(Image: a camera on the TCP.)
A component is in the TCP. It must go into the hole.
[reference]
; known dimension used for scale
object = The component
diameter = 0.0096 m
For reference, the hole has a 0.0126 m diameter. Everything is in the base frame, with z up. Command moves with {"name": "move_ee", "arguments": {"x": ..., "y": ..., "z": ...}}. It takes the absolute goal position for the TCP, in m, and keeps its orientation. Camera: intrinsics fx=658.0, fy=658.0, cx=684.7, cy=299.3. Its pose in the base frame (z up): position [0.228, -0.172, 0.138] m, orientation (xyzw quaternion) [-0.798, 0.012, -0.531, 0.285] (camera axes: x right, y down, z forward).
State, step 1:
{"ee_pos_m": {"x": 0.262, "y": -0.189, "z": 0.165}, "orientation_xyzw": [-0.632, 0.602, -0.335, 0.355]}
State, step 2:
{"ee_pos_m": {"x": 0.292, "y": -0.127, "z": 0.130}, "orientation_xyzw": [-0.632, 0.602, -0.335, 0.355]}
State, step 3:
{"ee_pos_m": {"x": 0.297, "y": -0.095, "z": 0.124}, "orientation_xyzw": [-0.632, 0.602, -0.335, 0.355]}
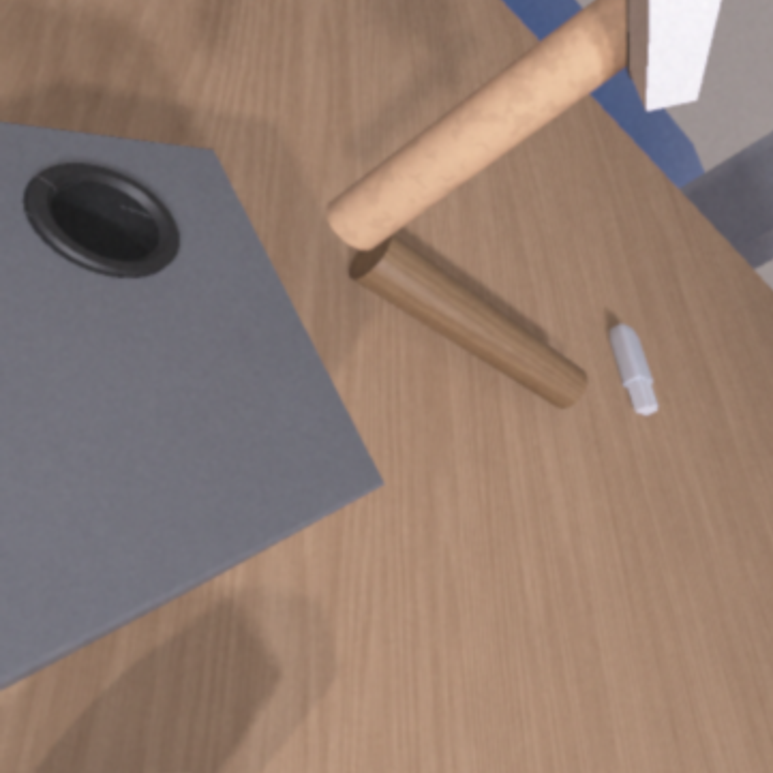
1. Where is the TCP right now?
{"x": 0.297, "y": -0.095, "z": 0.124}
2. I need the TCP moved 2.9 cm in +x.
{"name": "move_ee", "arguments": {"x": 0.326, "y": -0.095, "z": 0.124}}
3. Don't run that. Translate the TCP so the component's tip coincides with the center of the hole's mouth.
{"name": "move_ee", "arguments": {"x": 0.272, "y": -0.096, "z": 0.108}}
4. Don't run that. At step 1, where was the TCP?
{"x": 0.262, "y": -0.189, "z": 0.165}
